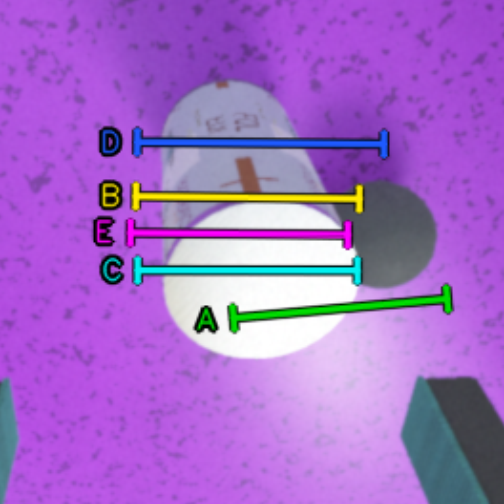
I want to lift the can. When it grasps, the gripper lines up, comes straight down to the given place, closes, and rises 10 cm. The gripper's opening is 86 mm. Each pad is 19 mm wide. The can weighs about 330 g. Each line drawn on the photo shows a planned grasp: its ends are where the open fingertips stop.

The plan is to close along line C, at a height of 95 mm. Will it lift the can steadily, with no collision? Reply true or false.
true
